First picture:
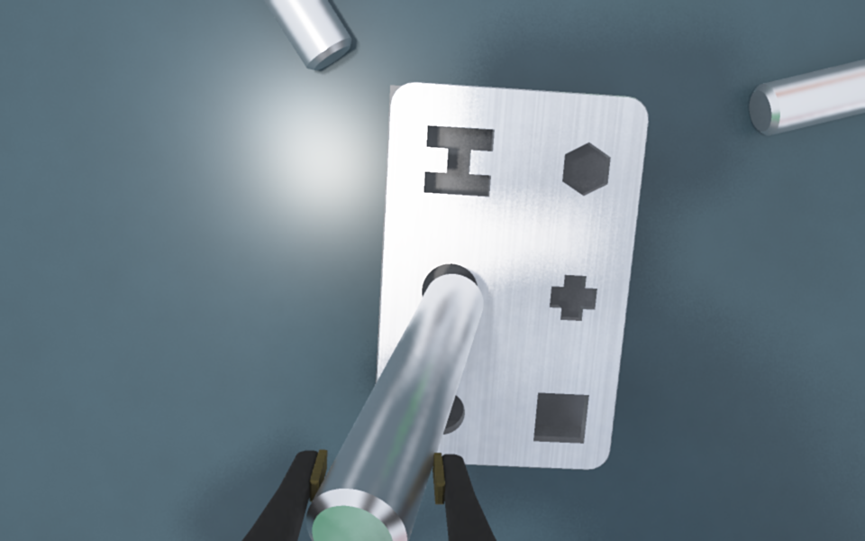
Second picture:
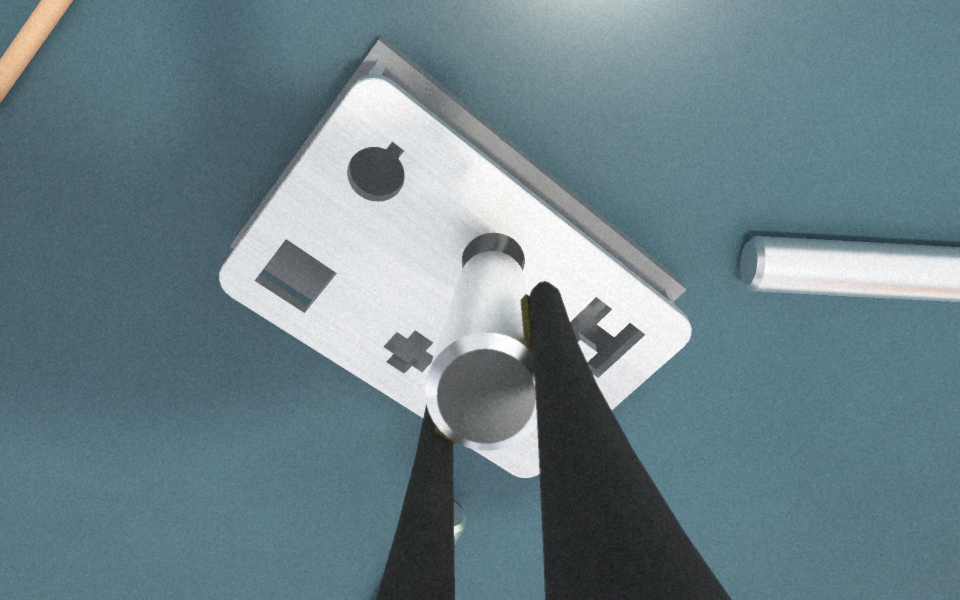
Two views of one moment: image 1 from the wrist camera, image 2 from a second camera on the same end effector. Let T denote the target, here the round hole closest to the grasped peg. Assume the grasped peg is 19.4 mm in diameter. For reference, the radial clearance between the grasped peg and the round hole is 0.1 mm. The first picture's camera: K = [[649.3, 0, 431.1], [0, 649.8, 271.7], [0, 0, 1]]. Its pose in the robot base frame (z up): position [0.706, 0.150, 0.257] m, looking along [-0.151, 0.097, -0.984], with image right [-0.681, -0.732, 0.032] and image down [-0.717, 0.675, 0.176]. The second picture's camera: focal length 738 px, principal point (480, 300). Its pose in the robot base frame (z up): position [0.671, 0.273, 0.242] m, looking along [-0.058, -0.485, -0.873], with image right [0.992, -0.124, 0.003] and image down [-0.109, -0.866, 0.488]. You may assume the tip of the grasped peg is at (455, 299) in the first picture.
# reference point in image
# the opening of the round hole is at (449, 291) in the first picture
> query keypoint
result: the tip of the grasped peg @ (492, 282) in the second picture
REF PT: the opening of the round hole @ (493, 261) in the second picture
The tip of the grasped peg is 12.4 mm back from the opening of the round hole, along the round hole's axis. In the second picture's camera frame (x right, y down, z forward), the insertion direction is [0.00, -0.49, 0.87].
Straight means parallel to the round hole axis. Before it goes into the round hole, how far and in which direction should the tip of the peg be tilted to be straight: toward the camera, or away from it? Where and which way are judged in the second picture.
18° toward the camera
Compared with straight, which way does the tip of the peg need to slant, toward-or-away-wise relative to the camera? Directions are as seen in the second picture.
Toward the camera
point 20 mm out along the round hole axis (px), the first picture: (453, 304)
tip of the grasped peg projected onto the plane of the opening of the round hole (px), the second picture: (491, 263)
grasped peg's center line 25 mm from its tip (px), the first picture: (440, 334)
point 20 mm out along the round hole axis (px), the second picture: (494, 292)
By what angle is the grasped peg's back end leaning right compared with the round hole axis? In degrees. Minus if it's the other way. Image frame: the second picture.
-1
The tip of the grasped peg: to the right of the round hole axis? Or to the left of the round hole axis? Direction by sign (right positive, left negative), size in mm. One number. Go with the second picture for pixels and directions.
-0.6
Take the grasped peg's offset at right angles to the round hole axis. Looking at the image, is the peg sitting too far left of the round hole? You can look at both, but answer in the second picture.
Yes
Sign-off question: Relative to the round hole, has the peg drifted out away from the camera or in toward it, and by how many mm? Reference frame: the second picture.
Out away from the camera, 0.7 mm
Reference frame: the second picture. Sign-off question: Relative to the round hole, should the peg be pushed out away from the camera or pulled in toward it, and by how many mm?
In toward the camera, 0.7 mm
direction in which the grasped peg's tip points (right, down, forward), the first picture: [0.21, -0.37, 0.91]
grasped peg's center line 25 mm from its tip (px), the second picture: (491, 298)
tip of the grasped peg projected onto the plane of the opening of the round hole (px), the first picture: (452, 291)
